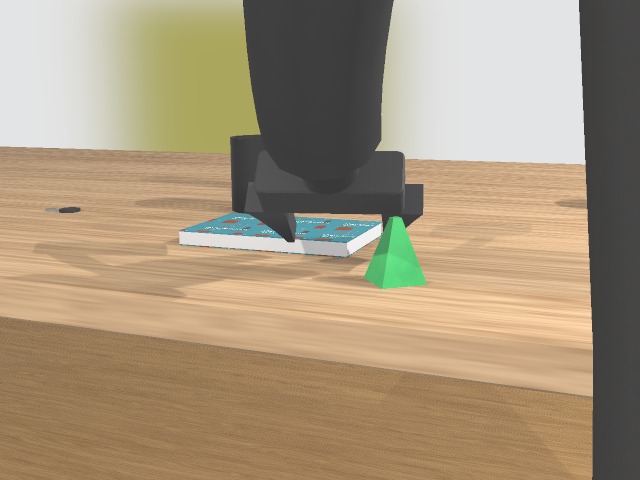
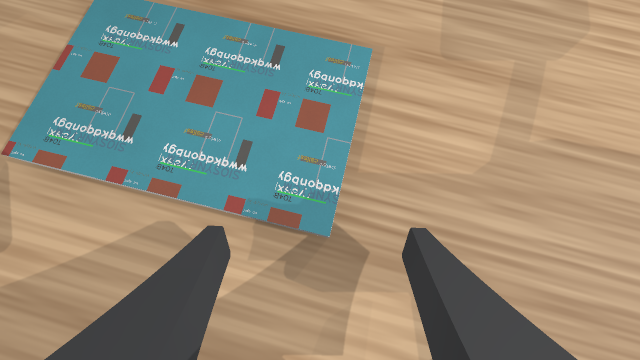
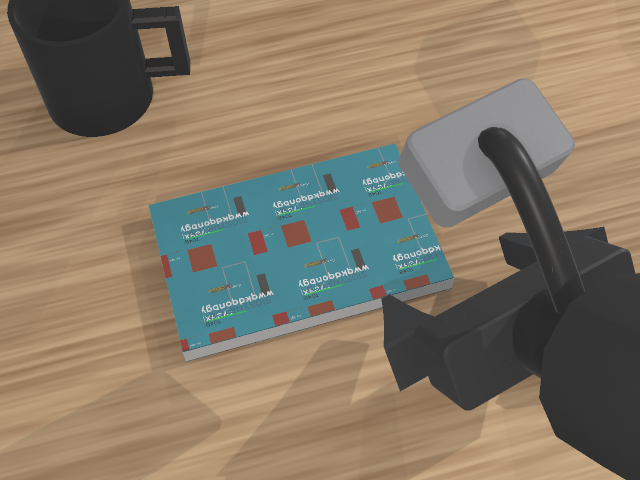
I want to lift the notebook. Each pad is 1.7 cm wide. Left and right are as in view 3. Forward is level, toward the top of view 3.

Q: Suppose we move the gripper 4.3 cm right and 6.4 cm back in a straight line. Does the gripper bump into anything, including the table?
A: Yes.
